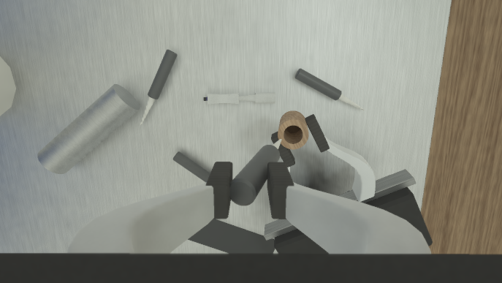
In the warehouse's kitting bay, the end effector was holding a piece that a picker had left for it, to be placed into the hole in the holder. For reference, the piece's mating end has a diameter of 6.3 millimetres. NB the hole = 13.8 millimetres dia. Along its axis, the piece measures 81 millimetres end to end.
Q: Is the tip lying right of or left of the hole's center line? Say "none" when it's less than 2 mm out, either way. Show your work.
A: Tip at (280,139), hole at (293,134)
Gap along the axis ≈ 25.4 mm
Pushed straight in, it lands at (281,130)
Its miss has a component of 11.5 px left
Scale that way ≈ 1.4 px/mm
Offset = 11.5 / 1.4 = 8.2 mm
So: Left

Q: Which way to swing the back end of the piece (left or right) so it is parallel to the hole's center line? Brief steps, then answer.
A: Tip at (280,139)
50 mm back along its center line: (261,165)
If it were straight, that would be at (277,168)
The difference has a component of 15.9 px left
At about 2.13 px/mm, that's 15.9 / 2.13 = 7.5 mm
Its back end leans asin(7.5 / 50) = 9° that way, so its tip points right
So: Right

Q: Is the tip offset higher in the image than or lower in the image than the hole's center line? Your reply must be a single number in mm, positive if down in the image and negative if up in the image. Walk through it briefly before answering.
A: Tip at (280,139), hole at (293,134)
Gap along the axis ≈ 25.4 mm
Pushed straight in, it lands at (281,130)
Its miss has a component of 4.0 px up in the image
Scale that way ≈ 1.36 px/mm
Offset = 4.0 / 1.36 = 2.9 mm
So: -2.9

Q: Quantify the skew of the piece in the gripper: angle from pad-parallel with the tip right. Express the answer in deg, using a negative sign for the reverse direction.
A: 16

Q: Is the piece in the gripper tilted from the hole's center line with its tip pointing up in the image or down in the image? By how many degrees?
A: Down, 1°

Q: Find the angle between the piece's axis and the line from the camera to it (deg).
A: 18°

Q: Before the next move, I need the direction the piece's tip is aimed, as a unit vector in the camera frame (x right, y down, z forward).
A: [0.27, -0.28, 0.92]

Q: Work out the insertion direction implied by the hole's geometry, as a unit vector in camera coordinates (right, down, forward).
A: [0.13, -0.31, 0.94]

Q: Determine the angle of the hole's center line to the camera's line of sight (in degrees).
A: 15°
